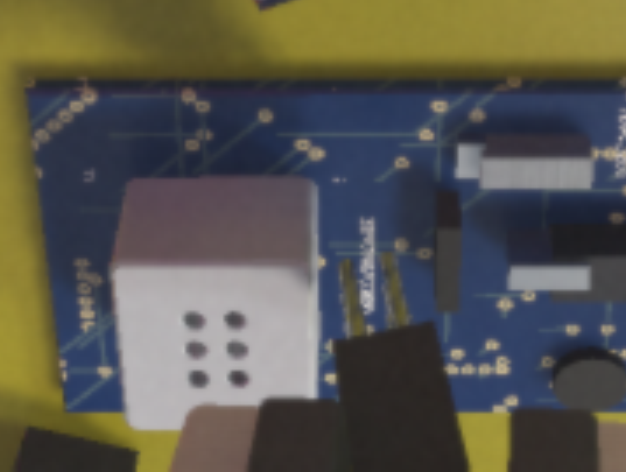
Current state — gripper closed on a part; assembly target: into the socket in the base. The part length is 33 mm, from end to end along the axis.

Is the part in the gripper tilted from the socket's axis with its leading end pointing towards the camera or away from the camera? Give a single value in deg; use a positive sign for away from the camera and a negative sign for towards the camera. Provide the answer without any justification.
+1
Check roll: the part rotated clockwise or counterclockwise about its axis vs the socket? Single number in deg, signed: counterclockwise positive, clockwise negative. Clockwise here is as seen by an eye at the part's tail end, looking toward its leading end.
+4
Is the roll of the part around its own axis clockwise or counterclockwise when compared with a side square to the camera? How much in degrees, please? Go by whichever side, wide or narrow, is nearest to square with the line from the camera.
4° clockwise
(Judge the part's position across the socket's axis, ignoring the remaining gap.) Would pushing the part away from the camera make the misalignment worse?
No
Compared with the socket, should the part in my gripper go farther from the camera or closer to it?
It should go farther from the camera.
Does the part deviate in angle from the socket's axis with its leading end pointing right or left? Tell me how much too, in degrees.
10° left
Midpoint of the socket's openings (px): [215, 350]
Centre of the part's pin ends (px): [370, 291]
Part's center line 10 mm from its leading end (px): [391, 395]
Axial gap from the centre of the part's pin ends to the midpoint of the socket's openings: 1 mm
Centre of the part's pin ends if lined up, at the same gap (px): [214, 356]
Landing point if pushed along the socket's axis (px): [370, 286]
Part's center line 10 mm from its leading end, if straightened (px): [368, 398]
